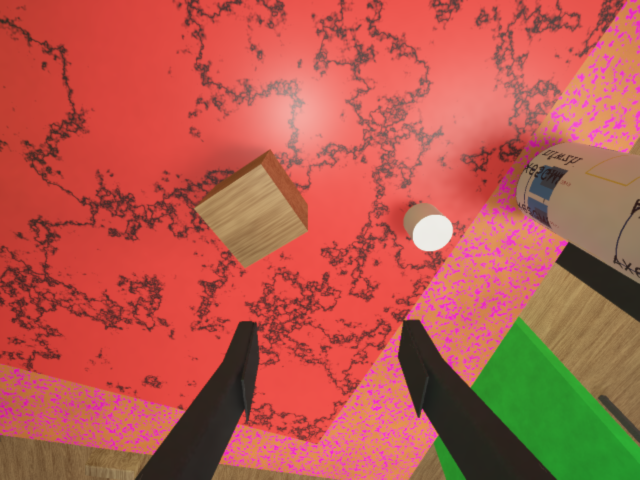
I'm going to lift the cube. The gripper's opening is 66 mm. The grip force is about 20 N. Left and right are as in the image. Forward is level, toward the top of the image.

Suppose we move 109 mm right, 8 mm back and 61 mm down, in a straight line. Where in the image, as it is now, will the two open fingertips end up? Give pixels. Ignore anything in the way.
(441, 279) and (539, 279)

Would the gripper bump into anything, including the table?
No
